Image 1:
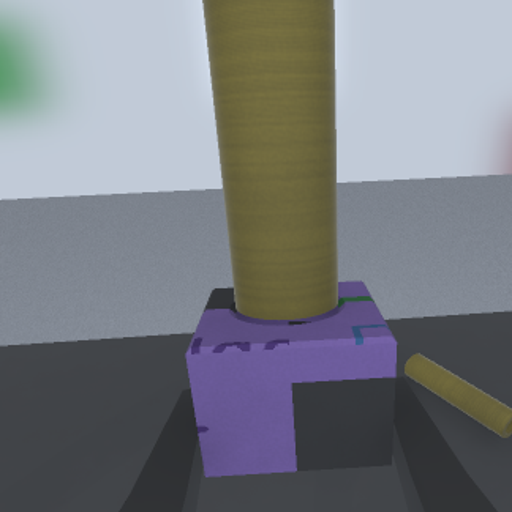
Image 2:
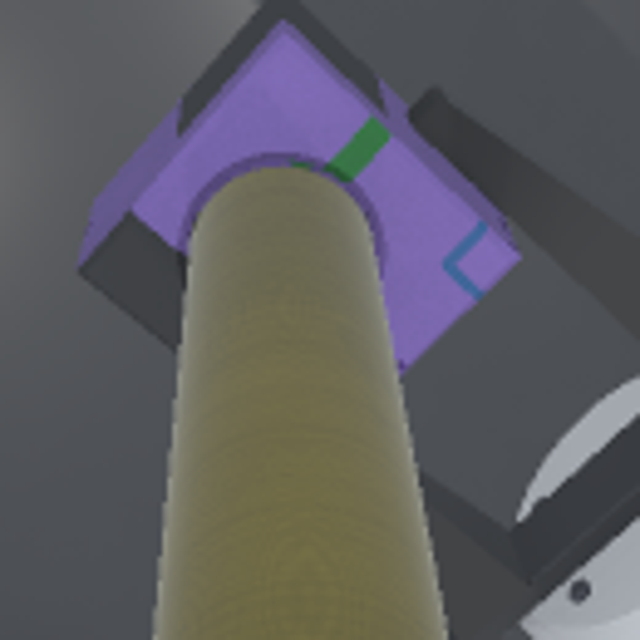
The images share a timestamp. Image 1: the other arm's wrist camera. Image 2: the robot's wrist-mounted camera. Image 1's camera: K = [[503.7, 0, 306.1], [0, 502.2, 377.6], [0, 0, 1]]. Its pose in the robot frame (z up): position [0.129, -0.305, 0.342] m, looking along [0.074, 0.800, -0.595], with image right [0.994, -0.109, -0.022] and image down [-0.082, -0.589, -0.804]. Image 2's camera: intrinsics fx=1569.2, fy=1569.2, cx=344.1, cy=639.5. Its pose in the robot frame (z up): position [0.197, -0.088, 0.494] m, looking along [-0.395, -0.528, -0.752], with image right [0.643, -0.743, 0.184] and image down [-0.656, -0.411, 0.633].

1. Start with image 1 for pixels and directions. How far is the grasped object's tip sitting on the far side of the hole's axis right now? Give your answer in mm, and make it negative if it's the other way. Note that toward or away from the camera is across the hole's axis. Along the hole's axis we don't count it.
0.0
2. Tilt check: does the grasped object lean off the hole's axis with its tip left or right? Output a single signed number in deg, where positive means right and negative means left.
0
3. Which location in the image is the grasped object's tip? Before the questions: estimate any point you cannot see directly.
[287, 302]
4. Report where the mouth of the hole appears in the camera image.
[287, 305]
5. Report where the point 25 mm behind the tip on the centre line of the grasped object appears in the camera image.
[281, 206]
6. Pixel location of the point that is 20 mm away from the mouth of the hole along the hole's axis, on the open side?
[282, 230]
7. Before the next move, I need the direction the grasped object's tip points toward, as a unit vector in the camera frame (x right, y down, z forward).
[0.04, 0.89, 0.44]
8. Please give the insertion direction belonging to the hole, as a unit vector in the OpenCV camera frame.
[0.04, 0.89, 0.44]
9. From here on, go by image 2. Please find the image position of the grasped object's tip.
[282, 258]
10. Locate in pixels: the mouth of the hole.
[281, 256]
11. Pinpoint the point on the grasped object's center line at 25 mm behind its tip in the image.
[285, 321]
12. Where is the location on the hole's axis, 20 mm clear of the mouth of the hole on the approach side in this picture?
[284, 305]
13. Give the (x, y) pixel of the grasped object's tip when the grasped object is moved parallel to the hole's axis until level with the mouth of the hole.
[281, 256]
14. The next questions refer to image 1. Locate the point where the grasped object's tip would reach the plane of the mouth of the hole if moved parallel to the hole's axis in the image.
[287, 305]
